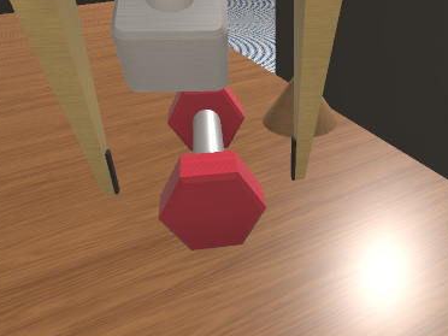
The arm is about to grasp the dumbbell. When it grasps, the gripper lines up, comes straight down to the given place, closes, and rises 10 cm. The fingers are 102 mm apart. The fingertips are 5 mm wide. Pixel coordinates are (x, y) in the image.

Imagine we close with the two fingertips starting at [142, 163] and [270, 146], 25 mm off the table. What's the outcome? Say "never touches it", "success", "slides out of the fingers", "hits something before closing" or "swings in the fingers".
success
